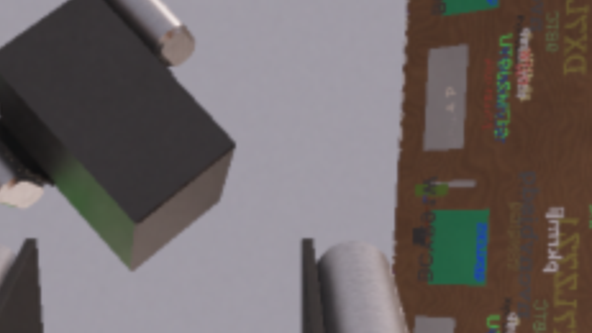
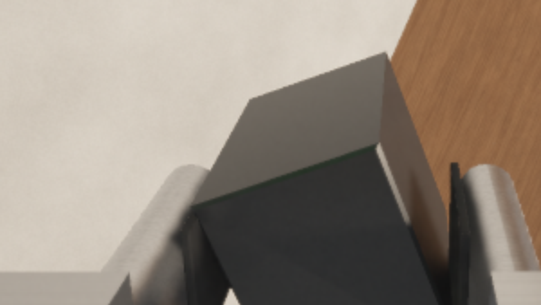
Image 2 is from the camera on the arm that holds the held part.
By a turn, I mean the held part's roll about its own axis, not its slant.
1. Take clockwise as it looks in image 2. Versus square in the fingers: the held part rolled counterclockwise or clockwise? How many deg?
20° counterclockwise
